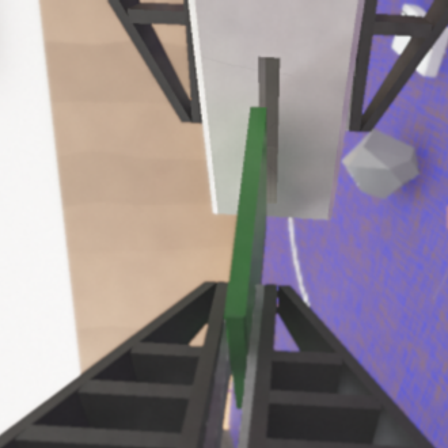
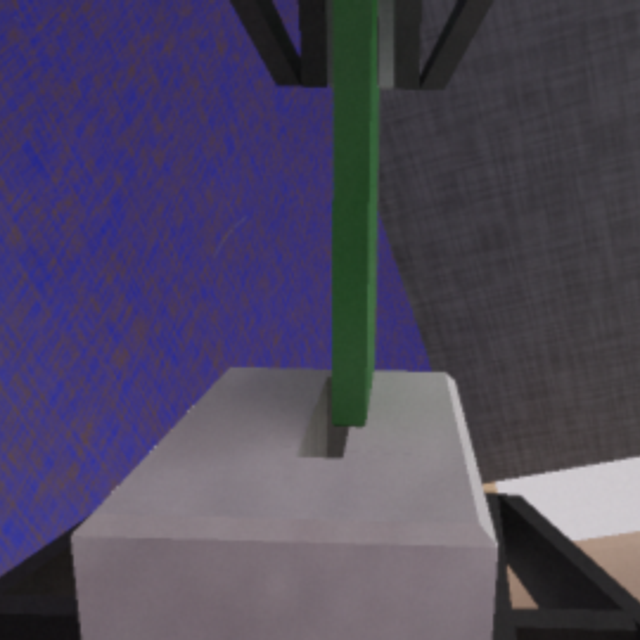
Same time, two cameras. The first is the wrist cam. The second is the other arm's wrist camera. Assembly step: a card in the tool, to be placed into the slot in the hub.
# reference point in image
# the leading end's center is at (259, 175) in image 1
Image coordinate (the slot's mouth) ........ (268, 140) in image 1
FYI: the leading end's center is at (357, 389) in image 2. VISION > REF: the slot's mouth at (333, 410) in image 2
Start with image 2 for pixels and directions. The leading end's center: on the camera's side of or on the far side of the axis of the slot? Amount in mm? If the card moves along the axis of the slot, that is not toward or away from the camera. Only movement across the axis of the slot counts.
Far side, 6.4 mm
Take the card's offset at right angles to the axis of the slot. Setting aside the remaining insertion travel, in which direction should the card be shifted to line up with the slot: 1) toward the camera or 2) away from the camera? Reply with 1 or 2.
1
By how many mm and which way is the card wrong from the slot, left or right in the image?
1.7 mm right
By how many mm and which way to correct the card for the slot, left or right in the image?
1.7 mm left
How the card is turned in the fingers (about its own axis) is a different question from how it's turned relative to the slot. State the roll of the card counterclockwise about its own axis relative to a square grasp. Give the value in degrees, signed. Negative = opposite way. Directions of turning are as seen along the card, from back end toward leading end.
0
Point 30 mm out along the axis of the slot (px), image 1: (250, 327)
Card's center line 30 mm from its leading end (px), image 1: (241, 355)
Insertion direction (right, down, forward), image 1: [0.06, -0.86, 0.51]
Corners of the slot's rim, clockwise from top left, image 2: (327, 376), (360, 377), (342, 458), (295, 457)
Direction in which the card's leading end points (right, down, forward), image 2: [-0.02, 0.93, 0.37]
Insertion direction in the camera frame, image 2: [-0.02, 0.93, 0.37]
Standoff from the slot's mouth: 0.2 mm
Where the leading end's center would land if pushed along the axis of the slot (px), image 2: (357, 391)
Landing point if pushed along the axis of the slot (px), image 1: (259, 174)
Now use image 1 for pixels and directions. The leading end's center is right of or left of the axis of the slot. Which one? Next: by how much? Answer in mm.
Left, 0.8 mm
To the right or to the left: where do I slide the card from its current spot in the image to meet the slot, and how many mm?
To the right, 0.8 mm
